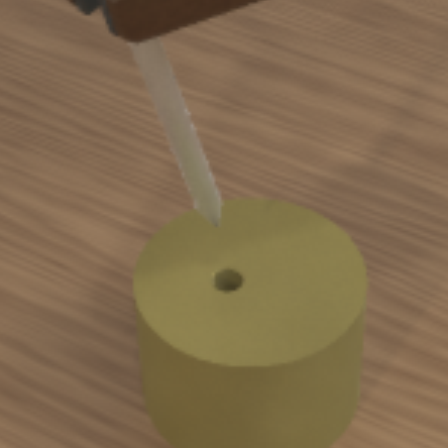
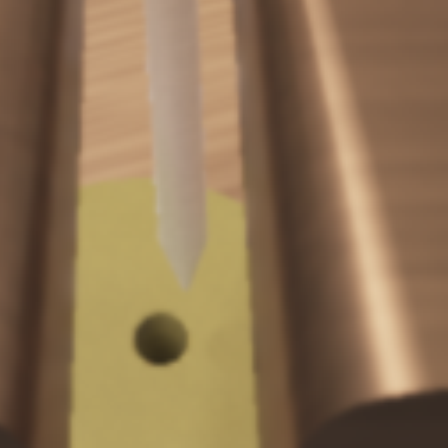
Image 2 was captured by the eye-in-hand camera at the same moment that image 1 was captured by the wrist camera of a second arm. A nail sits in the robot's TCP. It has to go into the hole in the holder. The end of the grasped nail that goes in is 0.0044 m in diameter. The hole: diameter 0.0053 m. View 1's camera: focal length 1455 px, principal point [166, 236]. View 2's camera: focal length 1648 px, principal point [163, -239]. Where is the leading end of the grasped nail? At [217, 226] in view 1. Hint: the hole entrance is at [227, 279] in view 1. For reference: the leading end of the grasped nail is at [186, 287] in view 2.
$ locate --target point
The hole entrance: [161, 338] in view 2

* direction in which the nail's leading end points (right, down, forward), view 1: [0.24, 0.53, 0.81]
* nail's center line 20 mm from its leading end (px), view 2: [177, 124]
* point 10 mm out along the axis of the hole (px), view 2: [160, 292]
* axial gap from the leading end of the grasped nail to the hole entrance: 11.0 mm
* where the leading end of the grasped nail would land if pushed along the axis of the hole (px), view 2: [185, 338]
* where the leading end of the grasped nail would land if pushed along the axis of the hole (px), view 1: [218, 272]

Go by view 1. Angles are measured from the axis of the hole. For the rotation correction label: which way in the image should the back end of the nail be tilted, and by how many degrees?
Right, 11°

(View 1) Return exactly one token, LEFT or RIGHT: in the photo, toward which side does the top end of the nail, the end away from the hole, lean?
LEFT

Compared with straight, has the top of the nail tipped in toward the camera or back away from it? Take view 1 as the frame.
It has tipped 12 degrees in toward the camera.

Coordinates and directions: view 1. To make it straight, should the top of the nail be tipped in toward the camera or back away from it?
It should be tipped 12 degrees back away from the camera.

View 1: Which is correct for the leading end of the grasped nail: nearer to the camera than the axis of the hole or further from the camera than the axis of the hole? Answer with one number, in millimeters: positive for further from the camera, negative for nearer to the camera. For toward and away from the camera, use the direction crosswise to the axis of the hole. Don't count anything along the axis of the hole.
1.8

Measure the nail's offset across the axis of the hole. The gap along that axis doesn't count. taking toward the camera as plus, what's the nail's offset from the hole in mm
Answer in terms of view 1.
-1.8 mm

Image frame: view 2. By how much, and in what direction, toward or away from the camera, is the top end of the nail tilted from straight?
16° away from the camera
